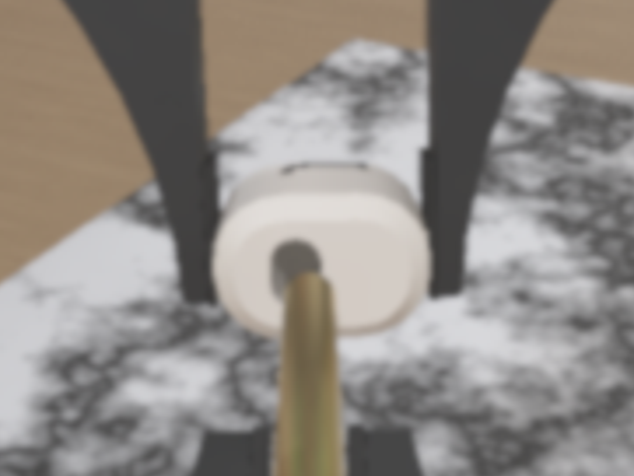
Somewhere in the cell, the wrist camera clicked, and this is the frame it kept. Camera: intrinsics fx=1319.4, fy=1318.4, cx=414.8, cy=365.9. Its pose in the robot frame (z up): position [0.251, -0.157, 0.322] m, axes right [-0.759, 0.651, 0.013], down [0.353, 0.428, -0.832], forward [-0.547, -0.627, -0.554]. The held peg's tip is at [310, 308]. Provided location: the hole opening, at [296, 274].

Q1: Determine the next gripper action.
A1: Move the held peg 2 mm to the left and 6 mm further from the camera. Then push it straight in.
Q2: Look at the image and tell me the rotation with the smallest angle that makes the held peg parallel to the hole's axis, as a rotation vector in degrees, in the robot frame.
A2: [0, 0, 0]
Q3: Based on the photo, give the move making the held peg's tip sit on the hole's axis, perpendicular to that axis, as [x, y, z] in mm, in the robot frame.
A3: [2.1, -0.3, -6.0]
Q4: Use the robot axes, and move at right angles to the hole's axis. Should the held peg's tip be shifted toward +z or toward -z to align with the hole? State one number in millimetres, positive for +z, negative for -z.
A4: -6
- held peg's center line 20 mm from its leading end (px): [309, 396]
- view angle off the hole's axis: 20 deg
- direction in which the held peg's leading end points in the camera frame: [-0.07, -0.41, 0.91]
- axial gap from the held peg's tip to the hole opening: 26 mm
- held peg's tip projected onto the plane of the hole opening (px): [310, 223]
